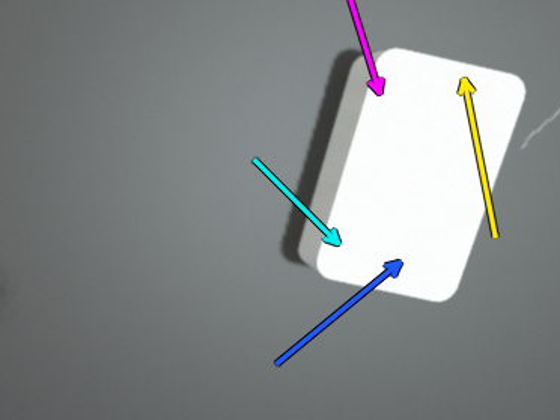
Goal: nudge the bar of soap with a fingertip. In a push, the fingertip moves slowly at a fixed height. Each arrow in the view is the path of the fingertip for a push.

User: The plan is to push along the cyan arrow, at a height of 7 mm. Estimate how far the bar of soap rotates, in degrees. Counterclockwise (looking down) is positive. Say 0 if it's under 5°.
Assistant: 21
